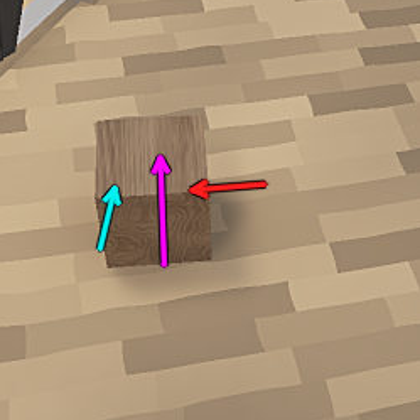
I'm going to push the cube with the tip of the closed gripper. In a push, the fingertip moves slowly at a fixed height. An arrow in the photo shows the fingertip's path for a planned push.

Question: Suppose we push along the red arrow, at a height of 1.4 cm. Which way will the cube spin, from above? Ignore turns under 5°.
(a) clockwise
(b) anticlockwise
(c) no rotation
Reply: b
